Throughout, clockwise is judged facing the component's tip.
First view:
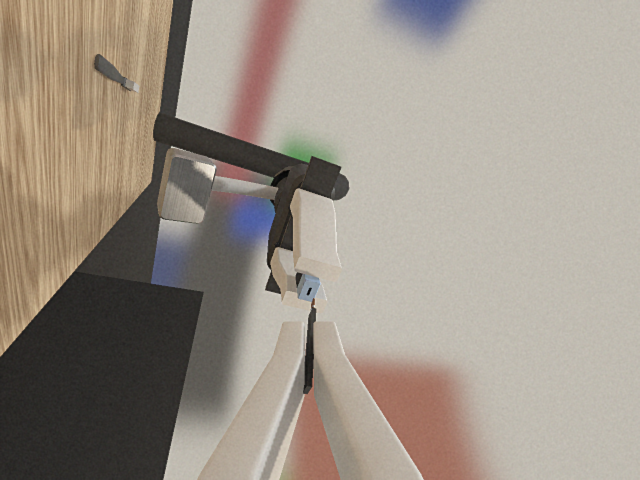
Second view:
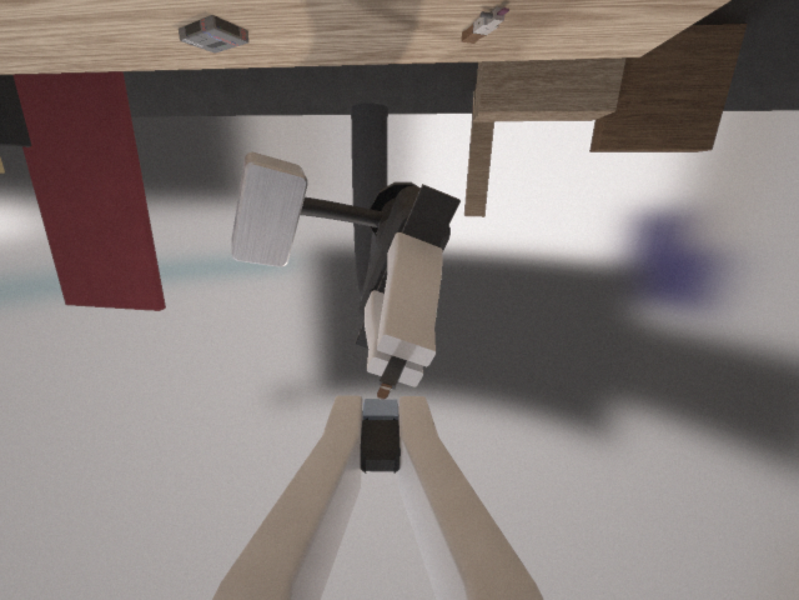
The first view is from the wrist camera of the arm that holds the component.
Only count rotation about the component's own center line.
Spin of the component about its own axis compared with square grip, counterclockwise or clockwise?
counterclockwise
